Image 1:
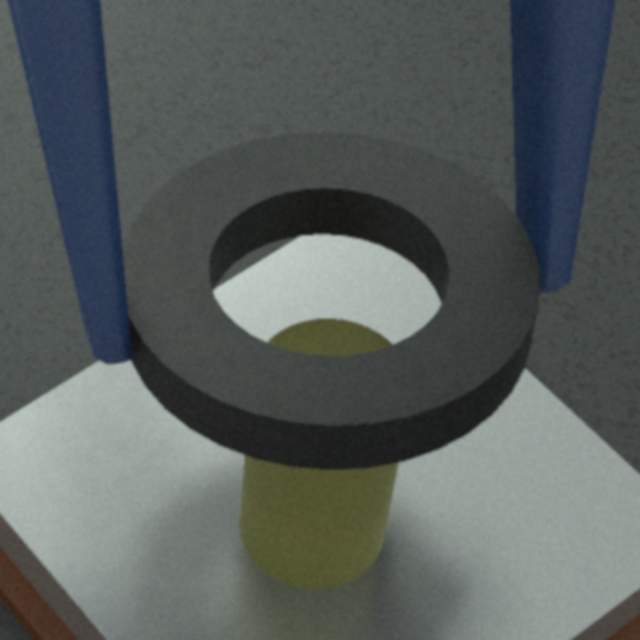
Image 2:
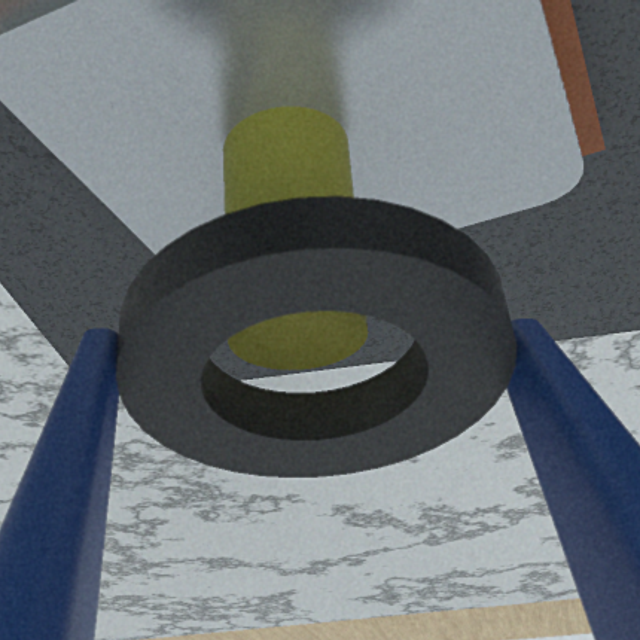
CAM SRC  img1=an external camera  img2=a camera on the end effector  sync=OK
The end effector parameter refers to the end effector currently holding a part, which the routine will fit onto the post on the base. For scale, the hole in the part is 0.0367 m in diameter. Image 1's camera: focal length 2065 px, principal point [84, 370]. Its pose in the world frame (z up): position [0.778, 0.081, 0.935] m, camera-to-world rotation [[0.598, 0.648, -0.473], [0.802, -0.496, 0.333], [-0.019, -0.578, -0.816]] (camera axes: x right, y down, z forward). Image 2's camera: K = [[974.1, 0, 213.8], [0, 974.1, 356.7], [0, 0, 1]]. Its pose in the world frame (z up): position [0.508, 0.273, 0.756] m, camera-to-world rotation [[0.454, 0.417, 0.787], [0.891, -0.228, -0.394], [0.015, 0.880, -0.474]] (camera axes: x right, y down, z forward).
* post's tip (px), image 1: [331, 382]
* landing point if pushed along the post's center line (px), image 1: [323, 331]
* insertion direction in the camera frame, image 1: [0.02, 0.58, 0.82]
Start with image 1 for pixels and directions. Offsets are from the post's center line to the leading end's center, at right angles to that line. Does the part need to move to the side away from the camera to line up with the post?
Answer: No
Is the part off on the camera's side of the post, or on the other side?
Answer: the other side
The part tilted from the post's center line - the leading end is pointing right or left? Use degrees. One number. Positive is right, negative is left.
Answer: 2.7
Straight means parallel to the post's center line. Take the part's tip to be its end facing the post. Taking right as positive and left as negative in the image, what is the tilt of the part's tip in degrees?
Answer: 2.7°
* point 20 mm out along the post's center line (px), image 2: [304, 440]
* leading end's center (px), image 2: [309, 331]
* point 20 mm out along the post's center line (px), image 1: [342, 305]
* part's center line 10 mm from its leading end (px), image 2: [313, 380]
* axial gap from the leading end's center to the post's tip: 4 mm
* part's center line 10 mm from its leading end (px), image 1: [328, 269]
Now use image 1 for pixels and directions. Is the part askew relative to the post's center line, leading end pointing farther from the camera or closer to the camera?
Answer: closer
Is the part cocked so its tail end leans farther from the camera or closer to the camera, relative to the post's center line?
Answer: farther
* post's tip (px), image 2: [297, 337]
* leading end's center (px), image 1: [325, 315]
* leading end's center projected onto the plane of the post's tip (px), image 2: [308, 309]
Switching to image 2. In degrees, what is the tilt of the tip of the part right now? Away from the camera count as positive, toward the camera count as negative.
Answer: +7.6°
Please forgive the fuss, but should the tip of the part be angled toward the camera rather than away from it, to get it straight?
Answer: Yes
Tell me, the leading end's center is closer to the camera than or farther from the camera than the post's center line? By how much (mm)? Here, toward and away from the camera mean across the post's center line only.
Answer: closer, 10 mm
